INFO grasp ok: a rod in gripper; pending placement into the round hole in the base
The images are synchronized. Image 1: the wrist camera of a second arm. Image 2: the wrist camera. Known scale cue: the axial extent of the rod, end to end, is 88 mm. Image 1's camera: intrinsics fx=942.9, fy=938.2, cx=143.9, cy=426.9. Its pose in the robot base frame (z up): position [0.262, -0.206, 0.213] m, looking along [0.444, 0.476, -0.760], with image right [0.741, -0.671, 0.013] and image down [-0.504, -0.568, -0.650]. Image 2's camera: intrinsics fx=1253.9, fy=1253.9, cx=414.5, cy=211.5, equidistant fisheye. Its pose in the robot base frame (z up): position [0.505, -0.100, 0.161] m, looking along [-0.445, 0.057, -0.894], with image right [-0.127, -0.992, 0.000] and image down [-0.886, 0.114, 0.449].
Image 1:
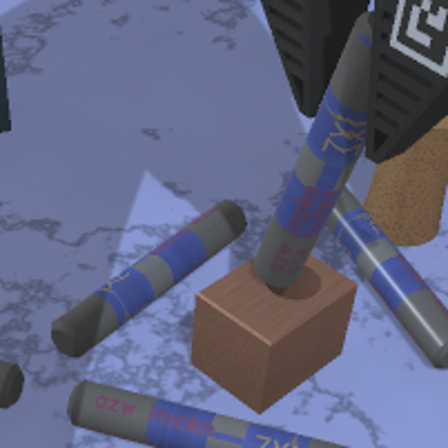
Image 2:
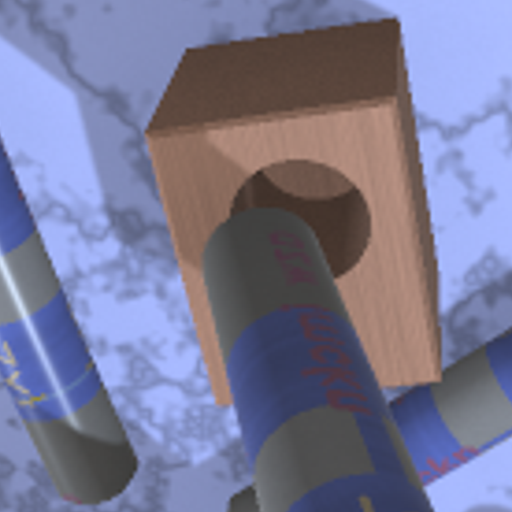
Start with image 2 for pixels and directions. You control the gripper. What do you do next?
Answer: Swing the rod's rear end 15 deg left and 4 deg farther from the camera, pivoting on its tip. Shift the rod 4.1 mm right and 4.2 mm closer to the camera. Then guide it straight in.

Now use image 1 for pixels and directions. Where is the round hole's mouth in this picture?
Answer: (293, 281)

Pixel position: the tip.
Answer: (274, 272)

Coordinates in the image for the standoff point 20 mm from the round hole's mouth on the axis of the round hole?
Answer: (302, 226)

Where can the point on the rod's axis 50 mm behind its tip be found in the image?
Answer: (331, 150)

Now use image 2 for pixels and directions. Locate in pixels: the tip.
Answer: (258, 253)

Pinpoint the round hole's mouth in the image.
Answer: (300, 224)

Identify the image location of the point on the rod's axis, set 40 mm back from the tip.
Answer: (325, 455)

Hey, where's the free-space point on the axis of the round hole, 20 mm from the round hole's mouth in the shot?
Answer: (284, 313)

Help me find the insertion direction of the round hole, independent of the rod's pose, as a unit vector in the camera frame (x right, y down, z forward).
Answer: [0.00, -0.45, 0.89]

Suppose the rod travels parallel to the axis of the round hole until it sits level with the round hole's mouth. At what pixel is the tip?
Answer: (259, 247)

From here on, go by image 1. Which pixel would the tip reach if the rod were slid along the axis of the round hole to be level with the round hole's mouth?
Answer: (274, 275)
